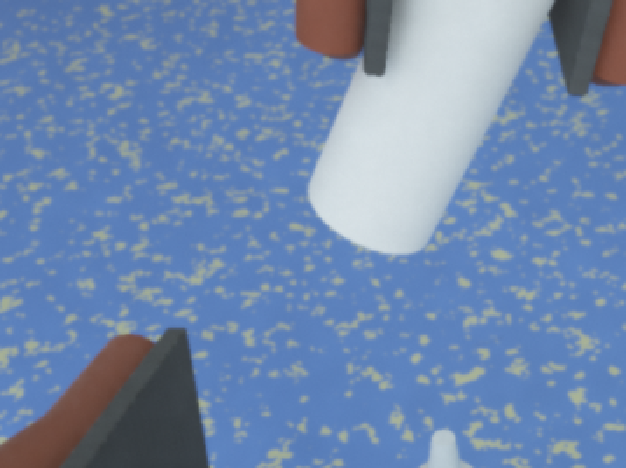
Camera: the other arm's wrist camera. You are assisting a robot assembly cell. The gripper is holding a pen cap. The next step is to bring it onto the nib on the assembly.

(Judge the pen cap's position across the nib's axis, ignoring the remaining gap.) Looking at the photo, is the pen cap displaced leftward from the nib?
Yes
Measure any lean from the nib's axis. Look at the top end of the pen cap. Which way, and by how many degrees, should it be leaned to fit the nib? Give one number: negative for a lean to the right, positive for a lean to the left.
+26°
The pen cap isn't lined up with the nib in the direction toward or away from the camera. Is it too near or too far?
Too far
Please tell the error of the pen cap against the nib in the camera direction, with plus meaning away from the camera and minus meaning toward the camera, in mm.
+3.9 mm
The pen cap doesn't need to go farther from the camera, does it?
No, it doesn't.
